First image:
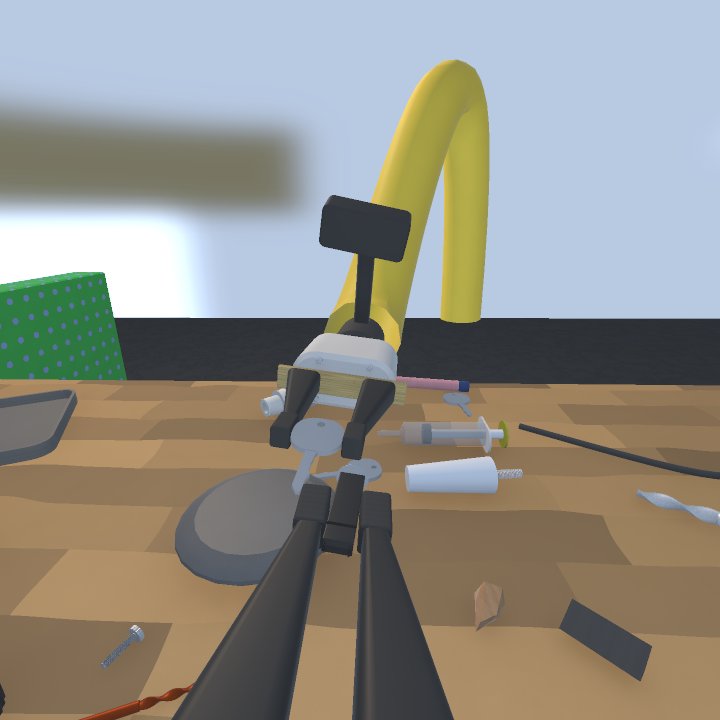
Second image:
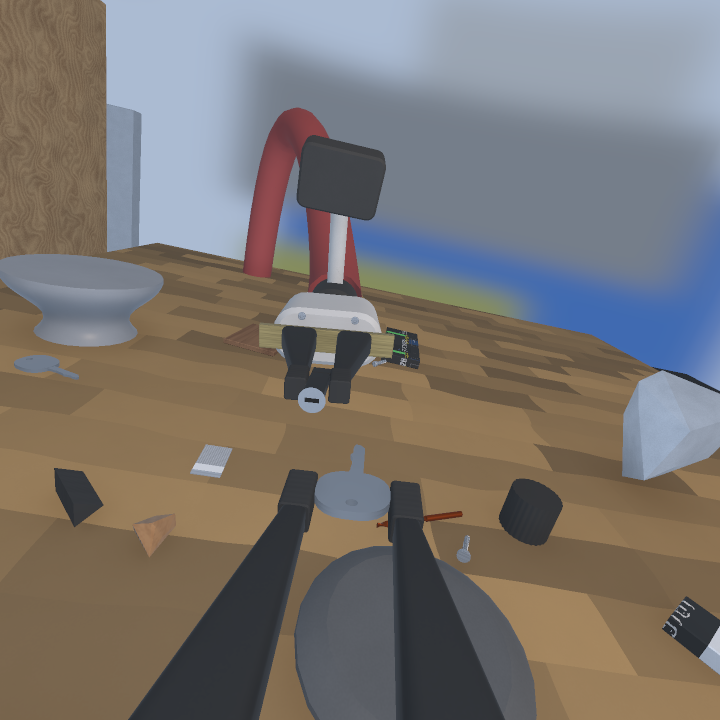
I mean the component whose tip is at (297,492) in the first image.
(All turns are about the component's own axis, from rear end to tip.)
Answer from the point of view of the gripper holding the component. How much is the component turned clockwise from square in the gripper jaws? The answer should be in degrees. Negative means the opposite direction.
0
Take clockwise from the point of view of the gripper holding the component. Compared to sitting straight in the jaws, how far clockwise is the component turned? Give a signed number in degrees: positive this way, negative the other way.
0
